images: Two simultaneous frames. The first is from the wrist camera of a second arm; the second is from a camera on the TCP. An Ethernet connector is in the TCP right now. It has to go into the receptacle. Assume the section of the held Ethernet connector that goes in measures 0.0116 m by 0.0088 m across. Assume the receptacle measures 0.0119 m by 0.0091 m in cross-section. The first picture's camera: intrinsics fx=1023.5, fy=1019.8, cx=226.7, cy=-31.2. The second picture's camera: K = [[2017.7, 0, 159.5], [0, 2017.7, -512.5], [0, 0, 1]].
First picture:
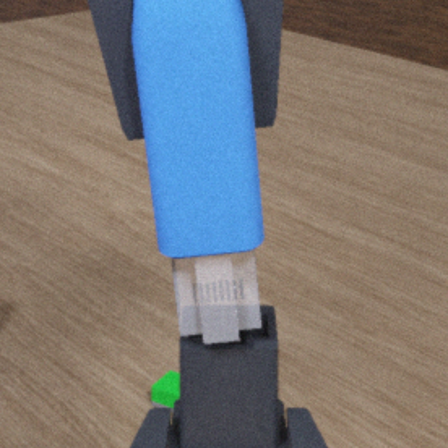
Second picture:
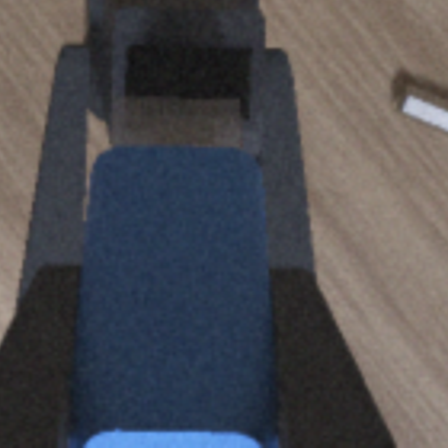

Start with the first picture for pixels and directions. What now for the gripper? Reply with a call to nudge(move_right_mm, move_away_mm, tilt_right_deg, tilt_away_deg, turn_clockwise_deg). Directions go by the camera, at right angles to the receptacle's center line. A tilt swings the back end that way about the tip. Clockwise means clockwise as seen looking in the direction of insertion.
nudge(1.2, 3.6, 5, 11, 2)

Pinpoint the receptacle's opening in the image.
(228, 326)

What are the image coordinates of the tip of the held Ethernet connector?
(220, 318)

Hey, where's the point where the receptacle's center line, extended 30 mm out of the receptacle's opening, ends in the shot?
(228, 131)

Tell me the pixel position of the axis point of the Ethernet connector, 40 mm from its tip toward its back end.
(193, 68)

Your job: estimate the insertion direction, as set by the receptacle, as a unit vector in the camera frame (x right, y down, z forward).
[0.00, 0.99, 0.13]

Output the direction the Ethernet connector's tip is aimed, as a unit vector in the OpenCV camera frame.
[0.09, 0.94, 0.33]

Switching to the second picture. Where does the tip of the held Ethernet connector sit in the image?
(176, 130)

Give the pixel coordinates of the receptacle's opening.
(188, 82)

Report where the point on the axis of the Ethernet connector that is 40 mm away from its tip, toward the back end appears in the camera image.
(173, 393)

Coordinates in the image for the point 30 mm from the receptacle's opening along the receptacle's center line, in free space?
(224, 182)

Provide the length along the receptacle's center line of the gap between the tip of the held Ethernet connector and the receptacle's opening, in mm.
3.1 mm

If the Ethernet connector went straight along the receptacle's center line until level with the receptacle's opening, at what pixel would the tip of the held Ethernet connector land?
(173, 121)

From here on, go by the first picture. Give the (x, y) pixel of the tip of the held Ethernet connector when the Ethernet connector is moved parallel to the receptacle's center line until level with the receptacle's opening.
(220, 338)

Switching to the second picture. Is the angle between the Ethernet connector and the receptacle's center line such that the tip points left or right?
right

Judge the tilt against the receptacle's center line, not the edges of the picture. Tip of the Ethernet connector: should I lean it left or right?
Left.

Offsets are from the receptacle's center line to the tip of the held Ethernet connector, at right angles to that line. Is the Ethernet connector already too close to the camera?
No

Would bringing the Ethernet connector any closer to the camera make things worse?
No

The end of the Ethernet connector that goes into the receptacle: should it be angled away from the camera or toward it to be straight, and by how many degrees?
Away from the camera, 9°
